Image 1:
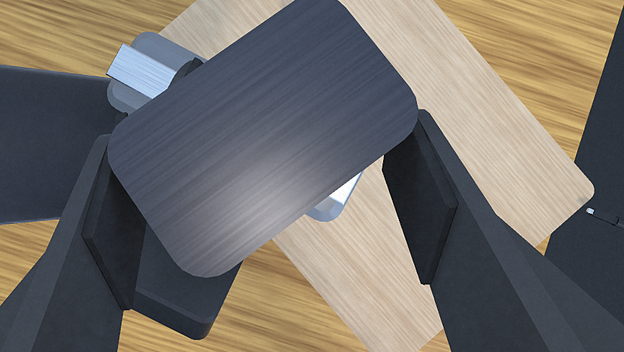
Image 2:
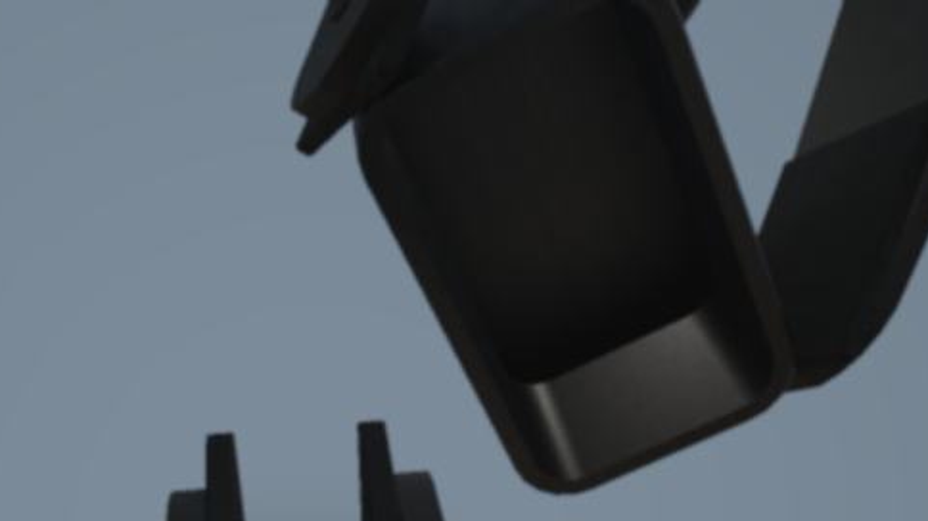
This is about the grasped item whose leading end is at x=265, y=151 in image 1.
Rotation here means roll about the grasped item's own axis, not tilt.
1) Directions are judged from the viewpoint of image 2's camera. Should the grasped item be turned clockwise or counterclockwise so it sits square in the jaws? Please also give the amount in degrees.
32° counterclockwise

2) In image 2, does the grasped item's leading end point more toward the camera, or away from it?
Toward

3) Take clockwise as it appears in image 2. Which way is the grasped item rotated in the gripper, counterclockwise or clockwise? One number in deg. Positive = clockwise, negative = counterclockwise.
+32

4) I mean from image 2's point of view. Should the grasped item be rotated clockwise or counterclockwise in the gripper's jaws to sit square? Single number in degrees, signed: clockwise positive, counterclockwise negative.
-32

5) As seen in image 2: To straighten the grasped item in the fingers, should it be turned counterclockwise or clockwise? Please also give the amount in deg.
32° counterclockwise

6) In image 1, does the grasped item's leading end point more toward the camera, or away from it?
Away
